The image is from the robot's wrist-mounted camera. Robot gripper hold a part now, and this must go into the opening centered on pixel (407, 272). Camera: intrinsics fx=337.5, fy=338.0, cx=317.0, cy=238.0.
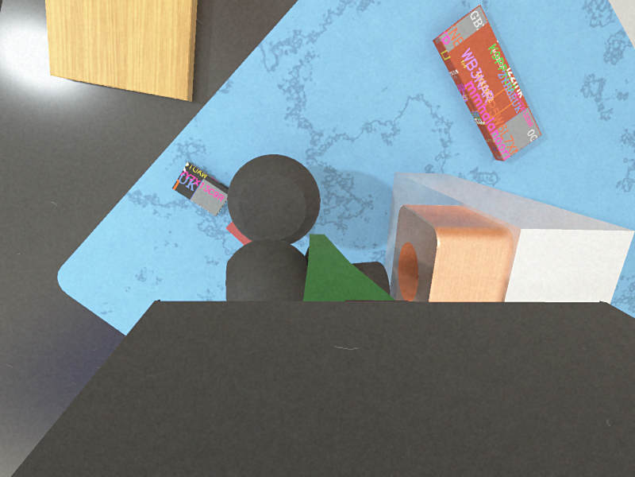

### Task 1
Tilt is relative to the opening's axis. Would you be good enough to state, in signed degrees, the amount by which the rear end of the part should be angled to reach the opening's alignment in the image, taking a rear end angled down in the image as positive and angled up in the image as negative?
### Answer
-6°
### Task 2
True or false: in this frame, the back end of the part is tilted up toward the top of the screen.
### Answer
False
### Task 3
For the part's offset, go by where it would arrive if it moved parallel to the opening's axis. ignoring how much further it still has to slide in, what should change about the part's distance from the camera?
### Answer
make it closer
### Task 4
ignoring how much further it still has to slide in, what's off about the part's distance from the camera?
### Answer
it's too far
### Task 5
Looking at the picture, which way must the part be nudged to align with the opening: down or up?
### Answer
Up
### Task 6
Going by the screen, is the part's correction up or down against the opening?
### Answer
The correction is up on the screen.
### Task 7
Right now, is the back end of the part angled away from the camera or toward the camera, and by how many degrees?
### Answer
Toward the camera, 4 degrees
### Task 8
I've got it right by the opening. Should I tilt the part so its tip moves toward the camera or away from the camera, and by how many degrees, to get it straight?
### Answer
Tip toward the camera, 4°
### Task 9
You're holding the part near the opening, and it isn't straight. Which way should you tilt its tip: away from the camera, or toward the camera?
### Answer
toward
